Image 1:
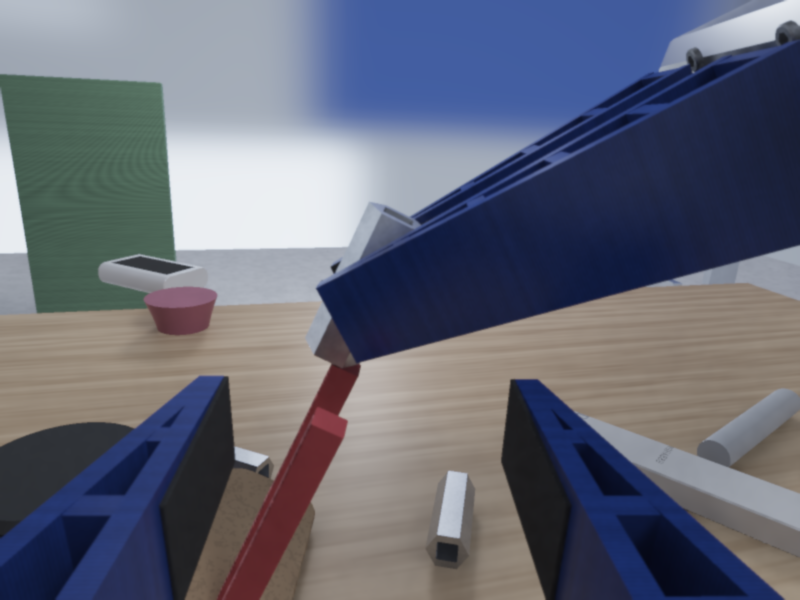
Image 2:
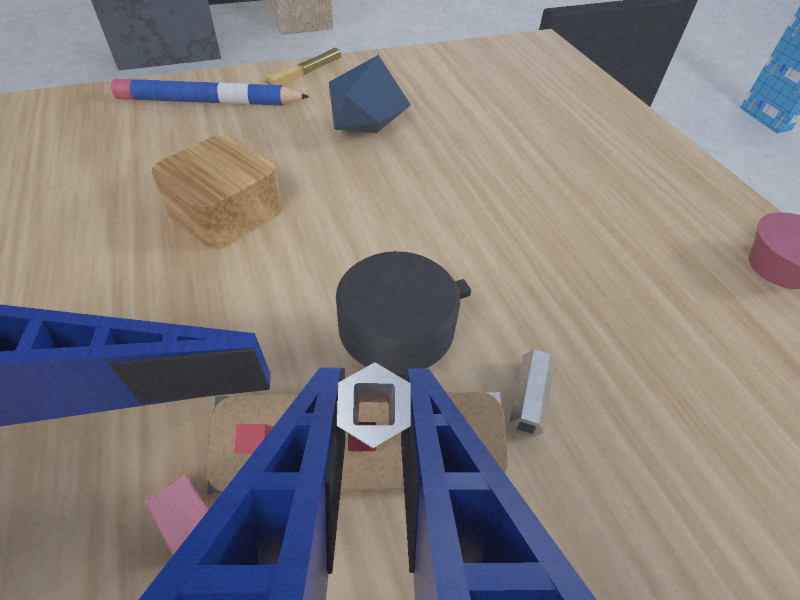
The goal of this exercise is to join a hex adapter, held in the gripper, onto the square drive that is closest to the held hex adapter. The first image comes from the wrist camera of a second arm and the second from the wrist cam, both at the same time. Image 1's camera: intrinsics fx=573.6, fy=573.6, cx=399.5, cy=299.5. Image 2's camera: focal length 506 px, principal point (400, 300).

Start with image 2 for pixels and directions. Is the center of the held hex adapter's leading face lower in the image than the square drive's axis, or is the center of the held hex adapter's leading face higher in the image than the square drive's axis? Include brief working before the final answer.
Leading end at (373, 417), square drive at (362, 436)
Gap along the axis ≈ 0.2 mm
Pushed straight on, it lands at (373, 417)
Its miss has a component of 19.1 px toward the top of the picture
Scale that way ≈ 4.56 px/mm
Offset = 19.1 / 4.56 = 4.2 mm
=> higher
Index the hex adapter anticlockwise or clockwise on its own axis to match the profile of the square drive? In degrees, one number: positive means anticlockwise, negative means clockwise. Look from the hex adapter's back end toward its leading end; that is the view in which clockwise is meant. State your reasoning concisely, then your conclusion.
Across its leading end, its midline runs from (347, 417) to (399, 417)
Matched to the square drive, that would run from (347, 417) to (399, 416)
So it's rolled about 1° clockwise
=> 1
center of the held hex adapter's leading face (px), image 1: (332, 352)
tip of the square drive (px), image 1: (347, 364)
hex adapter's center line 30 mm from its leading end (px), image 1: (389, 234)
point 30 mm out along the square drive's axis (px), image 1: (406, 245)
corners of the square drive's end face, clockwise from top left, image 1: (336, 353), (361, 364), (358, 377), (331, 364)
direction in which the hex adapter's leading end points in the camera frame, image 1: [-0.44, 0.85, 0.29]
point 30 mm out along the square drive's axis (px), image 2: (358, 431)
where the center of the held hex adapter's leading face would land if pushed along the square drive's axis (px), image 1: (331, 352)
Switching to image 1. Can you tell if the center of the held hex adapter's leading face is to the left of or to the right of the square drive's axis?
left
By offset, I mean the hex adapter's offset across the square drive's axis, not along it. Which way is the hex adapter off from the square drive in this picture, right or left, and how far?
Left, 4.3 mm
